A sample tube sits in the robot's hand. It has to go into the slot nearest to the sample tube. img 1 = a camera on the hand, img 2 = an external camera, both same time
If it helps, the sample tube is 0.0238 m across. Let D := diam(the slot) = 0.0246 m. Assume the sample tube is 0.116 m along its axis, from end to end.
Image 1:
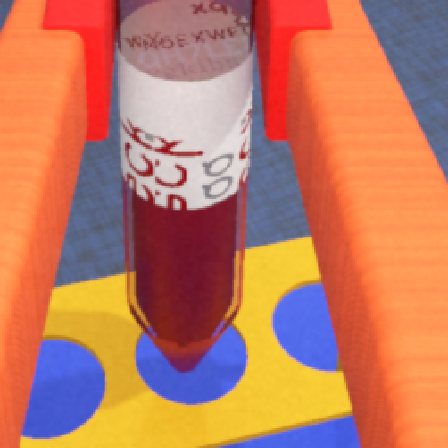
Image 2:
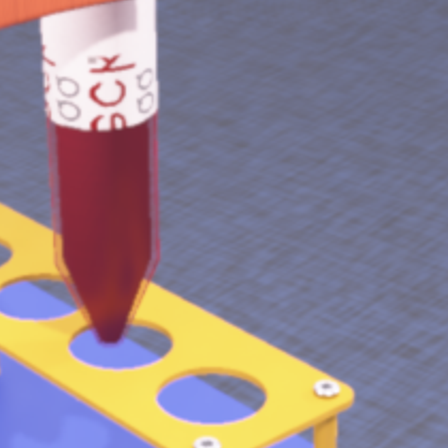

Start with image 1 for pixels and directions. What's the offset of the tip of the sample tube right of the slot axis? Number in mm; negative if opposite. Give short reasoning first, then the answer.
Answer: Tip at x=184, y=360, slot at x=191, y=353
Gap along the axis ≈ 0.1 mm
Pushed straight in, it lands at x=184, y=361
Its miss has a component of 7.2 px left
Scale that way ≈ 4.61 px/mm
Offset = 7.2 / 4.61 = 1.6 mm
Answer: -1.6
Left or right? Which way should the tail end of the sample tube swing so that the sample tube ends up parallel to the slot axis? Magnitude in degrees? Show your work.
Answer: Tip at x=184, y=360
50 mm back along its center line: x=184, y=192
If it were straight, that would be at x=184, y=192
The difference has a component of 0.0 px right
At about 5.21 px/mm, that's 0.0 / 5.21 = 0.0 mm
Its tail end leans asin(0.0 / 50) = 0° that way
Answer: 0°
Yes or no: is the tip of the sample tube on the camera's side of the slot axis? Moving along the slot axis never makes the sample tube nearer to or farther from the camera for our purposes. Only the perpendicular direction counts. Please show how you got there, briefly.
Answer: Image 1: tip at x=184, y=360, slot at x=191, y=353
Image 2: tip at x=110, y=341, slot at x=120, y=343
Let g be the gap along the axis, d the offset away from image 1's camera, and s the offset to the right in image 1
s ≈ -1.6 mm
In image 1 it looks -1.5 mm out along the axis: 0.6 g + 0.8 d = -1.5
In image 2 it looks 0.4 mm out along the axis: 0.87 g + 0.2 d - 0.45 s = 0.4
Solving: g = 0.1 mm, d = -1.9 mm
Answer: yes
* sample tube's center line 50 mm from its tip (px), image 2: x=102, y=142
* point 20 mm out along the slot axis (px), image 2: x=118, y=266
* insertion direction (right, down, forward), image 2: [0.05, 0.87, 0.49]
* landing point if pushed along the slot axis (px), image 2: x=110, y=342
